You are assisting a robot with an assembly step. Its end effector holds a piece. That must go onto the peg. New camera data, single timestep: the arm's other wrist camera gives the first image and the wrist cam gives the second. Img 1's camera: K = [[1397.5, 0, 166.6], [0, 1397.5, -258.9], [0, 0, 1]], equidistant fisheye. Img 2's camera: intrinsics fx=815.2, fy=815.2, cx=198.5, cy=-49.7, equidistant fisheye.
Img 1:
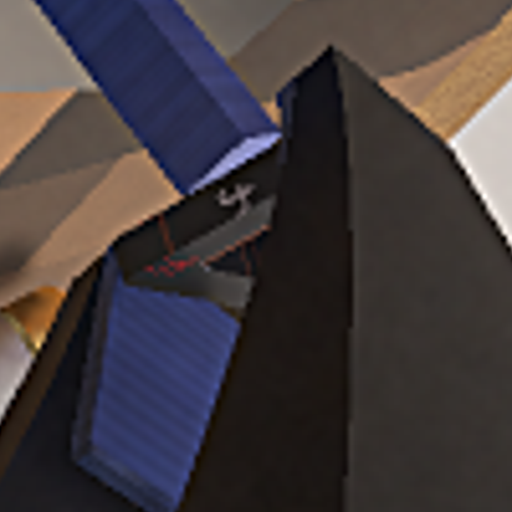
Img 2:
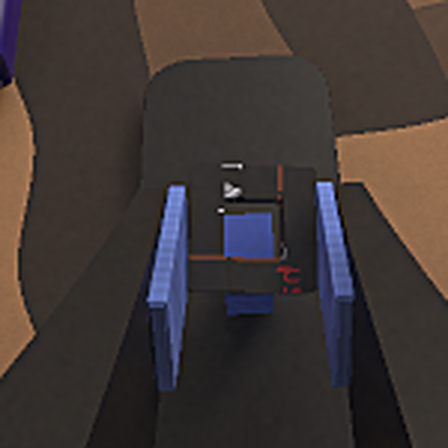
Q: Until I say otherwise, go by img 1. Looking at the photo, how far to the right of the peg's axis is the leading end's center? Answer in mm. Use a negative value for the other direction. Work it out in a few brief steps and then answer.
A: Leading end at (254, 210), peg at (233, 165)
Gap along the axis ≈ 4.5 mm
Pushed straight on, it lands at (223, 169)
Its miss has a component of 11.4 px to the left
Scale that way ≈ 11.5 px/mm
Offset = 11.4 / 11.5 = 1.0 mm
Answer: -1.0
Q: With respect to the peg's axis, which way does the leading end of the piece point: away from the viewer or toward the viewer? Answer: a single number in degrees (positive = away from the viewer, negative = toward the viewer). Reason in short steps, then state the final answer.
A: If it were straight, the piece would be seen about 80° from end-on
It's seen about 68° from end-on
Its tail end leans 80 - 68 = 12° toward the viewer, so its leading end points away from the viewer
Answer: 12
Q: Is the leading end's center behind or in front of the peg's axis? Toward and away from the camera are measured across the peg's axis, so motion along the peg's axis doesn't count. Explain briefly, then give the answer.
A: Img 1: leading end at (254, 210), peg at (233, 165)
Img 2: leading end at (249, 231), peg at (246, 237)
Let g be the gap along the axis, d the offset away from img 1's camera, and s the offset to the right in img 1
s ≈ -1.0 mm
In img 1 it looks 4.2 mm out along the axis: 0.98 g + 0.22 d = 4.2
In img 2 it looks 0.8 mm out along the axis: 0.44 g + 0.83 d + 0.36 s = 0.8
Solving: g = 4.5 mm, d = -1.0 mm
Answer: In front
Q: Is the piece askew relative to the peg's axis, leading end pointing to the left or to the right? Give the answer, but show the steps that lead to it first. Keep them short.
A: Leading end at (254, 210)
10 mm back along its center line: (292, 312)
If it were straight, that would be at (326, 299)
The difference has a component of 34.6 px to the left
At about 12.02 px/mm, that's 34.6 / 12.02 = 2.9 mm
Its tail end leans asin(2.9 / 10) = 17° that way, so its leading end points to the right
Answer: Right
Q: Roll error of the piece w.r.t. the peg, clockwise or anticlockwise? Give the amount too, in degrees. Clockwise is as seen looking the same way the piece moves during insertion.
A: 1° clockwise
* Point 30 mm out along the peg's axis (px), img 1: (450, 432)
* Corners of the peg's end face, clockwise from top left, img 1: (182, 197), (246, 138), (283, 133), (222, 189)
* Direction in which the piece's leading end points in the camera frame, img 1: [-0.28, -0.69, 0.66]
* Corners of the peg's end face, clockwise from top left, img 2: (219, 215), (271, 212), (274, 259), (220, 261)
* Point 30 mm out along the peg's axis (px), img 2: (240, 131)
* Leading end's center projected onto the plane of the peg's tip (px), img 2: (250, 244)
